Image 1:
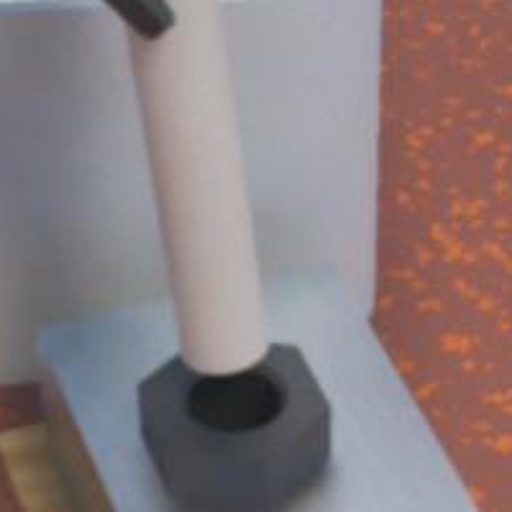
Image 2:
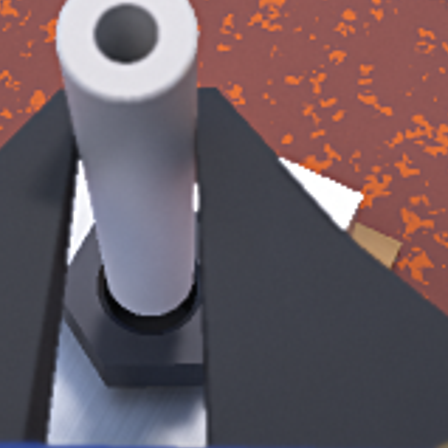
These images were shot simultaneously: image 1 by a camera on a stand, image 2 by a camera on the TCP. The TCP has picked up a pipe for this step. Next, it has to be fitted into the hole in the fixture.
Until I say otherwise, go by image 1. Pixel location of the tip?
(224, 347)
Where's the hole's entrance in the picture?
(233, 395)
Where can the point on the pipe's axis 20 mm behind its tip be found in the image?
(202, 210)
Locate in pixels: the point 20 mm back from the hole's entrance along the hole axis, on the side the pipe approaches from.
(230, 272)
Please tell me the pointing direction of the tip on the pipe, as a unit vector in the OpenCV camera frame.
[0.12, 0.77, 0.63]
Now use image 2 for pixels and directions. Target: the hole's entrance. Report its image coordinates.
(150, 284)
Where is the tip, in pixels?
(149, 272)
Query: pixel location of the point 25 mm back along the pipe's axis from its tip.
(144, 221)
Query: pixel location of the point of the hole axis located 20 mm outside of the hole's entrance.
(147, 222)
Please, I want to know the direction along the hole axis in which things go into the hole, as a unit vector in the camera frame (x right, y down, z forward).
[0.11, 0.48, 0.87]
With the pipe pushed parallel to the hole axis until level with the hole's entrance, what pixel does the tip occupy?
(150, 293)
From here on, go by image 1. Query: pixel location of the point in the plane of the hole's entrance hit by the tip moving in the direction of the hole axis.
(226, 391)
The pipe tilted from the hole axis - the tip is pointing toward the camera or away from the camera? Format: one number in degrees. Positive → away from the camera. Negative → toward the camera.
-7
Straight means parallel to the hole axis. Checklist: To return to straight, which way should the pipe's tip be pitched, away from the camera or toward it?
The tip should be pitched 7° away from the camera.
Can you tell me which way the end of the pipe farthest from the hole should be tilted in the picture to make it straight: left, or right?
Right
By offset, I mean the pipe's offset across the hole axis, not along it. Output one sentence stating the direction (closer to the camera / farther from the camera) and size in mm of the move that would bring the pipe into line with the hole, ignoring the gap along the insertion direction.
Move it 0.8 mm closer to the camera.
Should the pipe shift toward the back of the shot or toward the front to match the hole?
Toward the front
